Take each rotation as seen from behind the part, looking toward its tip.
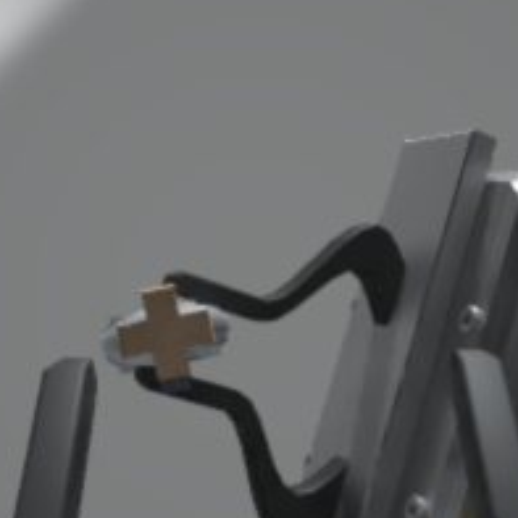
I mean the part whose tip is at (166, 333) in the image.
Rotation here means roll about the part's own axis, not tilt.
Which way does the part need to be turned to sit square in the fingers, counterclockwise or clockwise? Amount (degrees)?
27.9° counterclockwise
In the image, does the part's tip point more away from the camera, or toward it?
Toward
